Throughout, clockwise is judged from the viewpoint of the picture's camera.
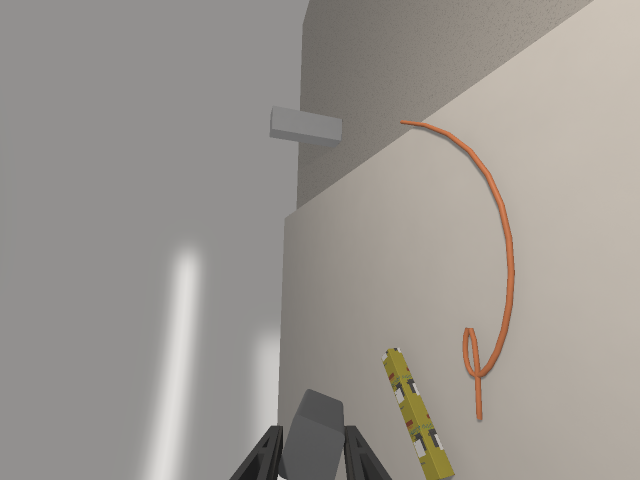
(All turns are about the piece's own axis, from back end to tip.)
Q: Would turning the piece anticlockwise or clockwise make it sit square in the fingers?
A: Anticlockwise
